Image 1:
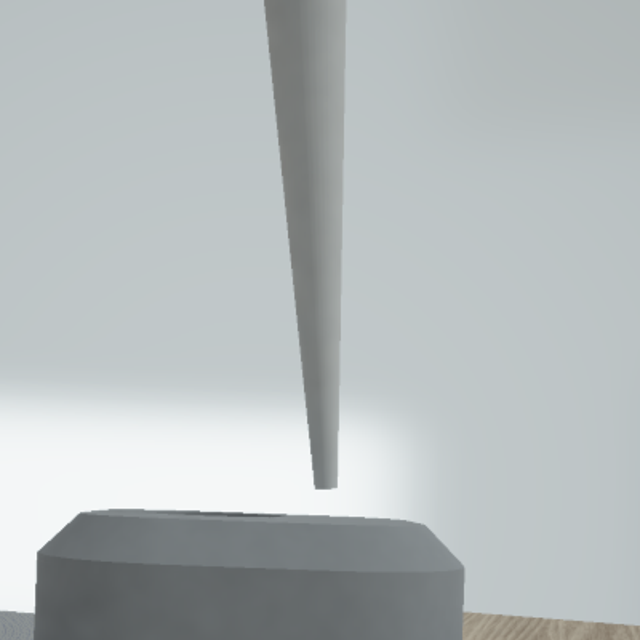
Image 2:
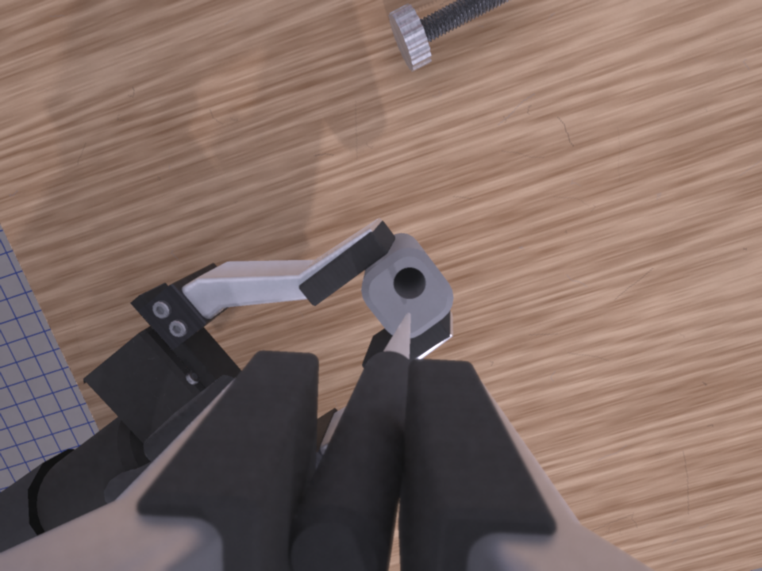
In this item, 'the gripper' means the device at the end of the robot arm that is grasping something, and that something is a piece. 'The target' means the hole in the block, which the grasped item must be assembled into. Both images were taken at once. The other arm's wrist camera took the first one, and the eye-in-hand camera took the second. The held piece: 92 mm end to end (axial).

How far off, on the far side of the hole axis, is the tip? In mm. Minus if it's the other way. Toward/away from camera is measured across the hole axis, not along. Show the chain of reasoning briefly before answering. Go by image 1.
Tip at (326, 488), hole at (214, 513)
Gap along the axis ≈ 1.9 mm
Pushed straight in, it lands at (324, 520)
Its miss has a component of 2.6 px closer to the camera
Scale that way ≈ 0.47 px/mm
Offset = 2.6 / 0.47 = 5.5 mm
=> -5.5
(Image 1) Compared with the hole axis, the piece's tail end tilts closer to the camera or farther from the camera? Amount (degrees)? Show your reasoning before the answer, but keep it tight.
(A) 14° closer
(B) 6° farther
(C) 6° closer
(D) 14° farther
If it were straight, the piece would be seen about 90° from end-on
It's seen about 84° from end-on
Its tail end leans 90 - 84 = 6° closer to the camera, so its tip points farther from the camera
=> C
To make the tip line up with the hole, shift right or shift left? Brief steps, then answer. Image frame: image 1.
Tip at (326, 488), hole at (214, 513)
Gap along the axis ≈ 1.9 mm
Pushed straight in, it lands at (324, 520)
Its miss has a component of 110.7 px right
Scale that way ≈ 16.41 px/mm
Offset = 110.7 / 16.41 = 6.7 mm
=> left
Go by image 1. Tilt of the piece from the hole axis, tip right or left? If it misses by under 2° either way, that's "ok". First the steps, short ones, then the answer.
Tip at (326, 488)
20 mm back along its center line: (310, 131)
If it were straight, that would be at (338, 142)
The difference has a component of 29.9 px left
At about 17.64 px/mm, that's 29.9 / 17.64 = 1.7 mm
Its tail end leans asin(1.7 / 20) = 5° that way, so its tip points right
=> right
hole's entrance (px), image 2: (409, 283)
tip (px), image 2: (408, 314)
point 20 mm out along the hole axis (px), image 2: (414, 298)
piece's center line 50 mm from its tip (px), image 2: (387, 382)
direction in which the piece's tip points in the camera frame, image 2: [0.13, -0.18, 0.97]
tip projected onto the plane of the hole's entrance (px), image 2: (408, 313)
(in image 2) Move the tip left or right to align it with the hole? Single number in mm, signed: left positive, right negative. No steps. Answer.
-0.3
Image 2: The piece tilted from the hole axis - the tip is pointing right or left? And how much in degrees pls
right, 7°
